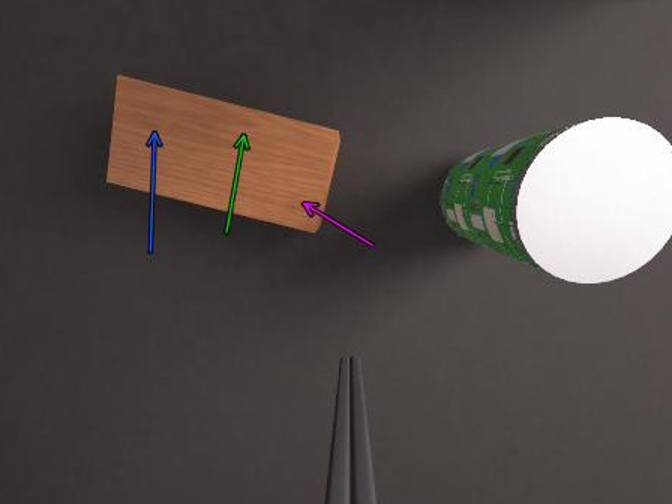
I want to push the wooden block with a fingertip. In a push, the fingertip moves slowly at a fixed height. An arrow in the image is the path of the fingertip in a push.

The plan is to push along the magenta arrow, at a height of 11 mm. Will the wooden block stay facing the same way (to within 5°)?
Yes

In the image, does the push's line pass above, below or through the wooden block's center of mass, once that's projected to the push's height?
Through it

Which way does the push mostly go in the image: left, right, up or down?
left
